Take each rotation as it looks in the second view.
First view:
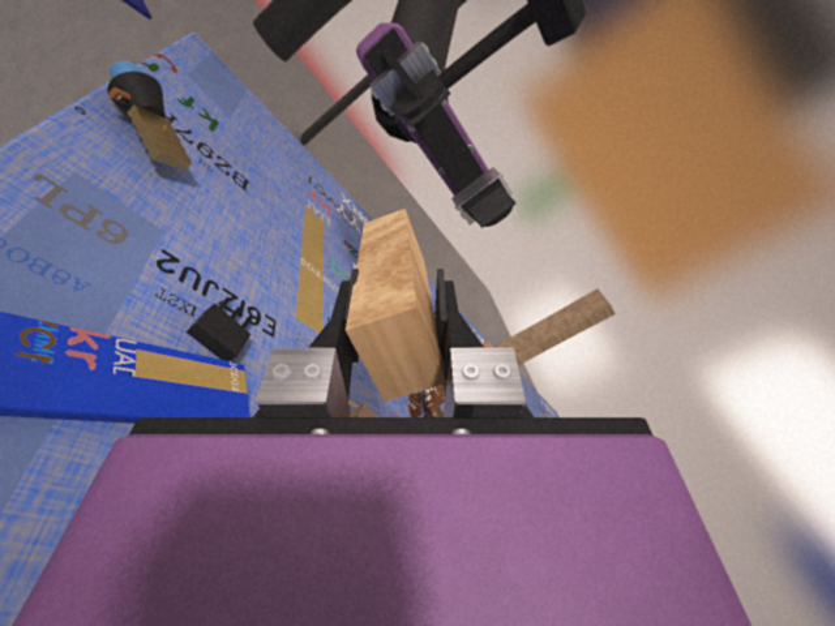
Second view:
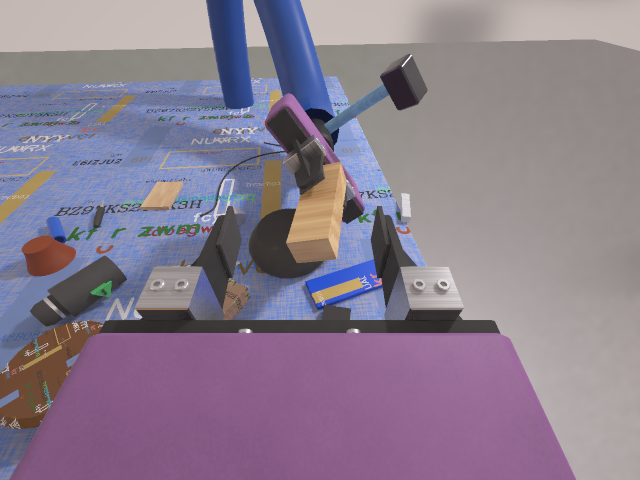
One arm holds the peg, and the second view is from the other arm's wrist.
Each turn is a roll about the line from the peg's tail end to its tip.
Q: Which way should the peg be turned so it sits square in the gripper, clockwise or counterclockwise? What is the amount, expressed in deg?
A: Counterclockwise, 19°
